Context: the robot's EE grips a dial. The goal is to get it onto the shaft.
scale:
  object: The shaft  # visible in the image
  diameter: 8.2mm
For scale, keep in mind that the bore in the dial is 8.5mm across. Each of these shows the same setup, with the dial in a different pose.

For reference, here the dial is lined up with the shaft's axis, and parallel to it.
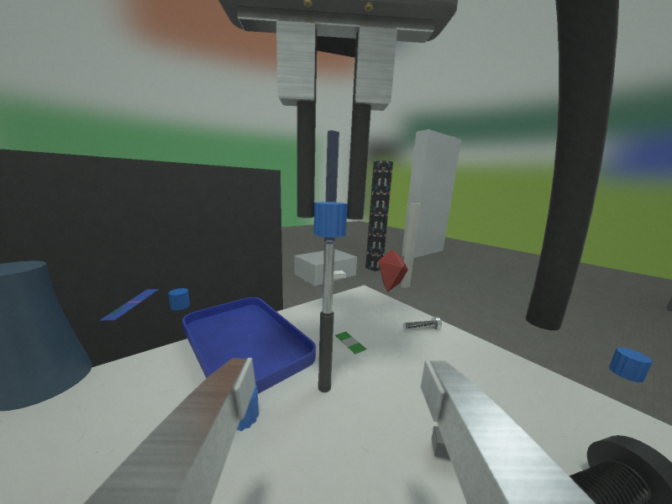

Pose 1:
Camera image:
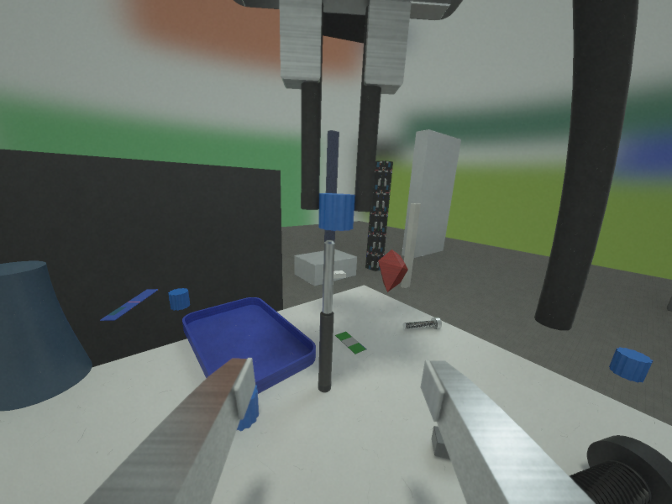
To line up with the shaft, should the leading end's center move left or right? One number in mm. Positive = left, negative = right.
+4
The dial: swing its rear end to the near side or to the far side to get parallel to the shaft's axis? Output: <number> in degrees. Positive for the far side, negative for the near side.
0
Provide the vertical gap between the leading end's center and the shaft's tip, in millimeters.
12 mm

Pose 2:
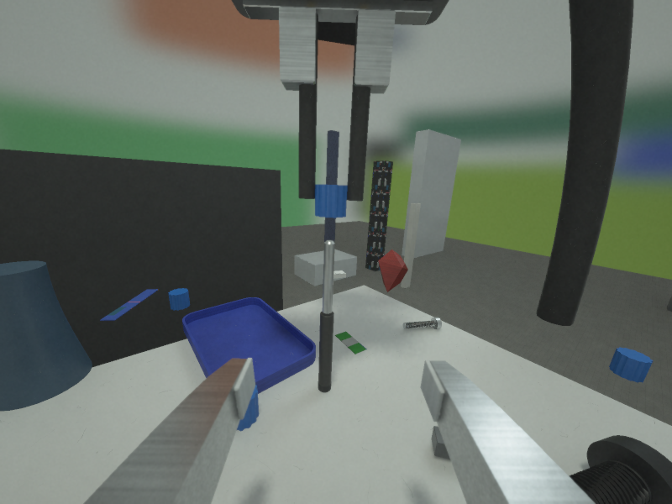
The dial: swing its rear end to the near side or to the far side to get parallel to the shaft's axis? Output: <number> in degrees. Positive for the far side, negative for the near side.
0
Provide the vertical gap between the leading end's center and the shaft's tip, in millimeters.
18 mm

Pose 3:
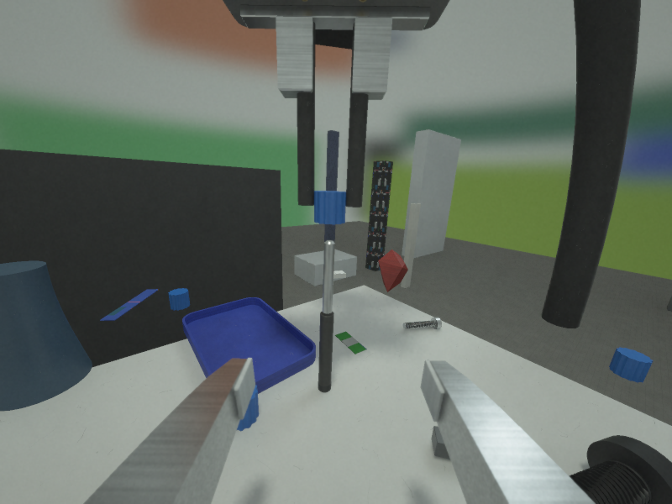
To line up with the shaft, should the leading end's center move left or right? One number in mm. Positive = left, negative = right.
-1
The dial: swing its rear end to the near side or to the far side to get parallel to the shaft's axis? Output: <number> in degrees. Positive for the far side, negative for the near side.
0
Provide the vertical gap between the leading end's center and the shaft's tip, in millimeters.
13 mm
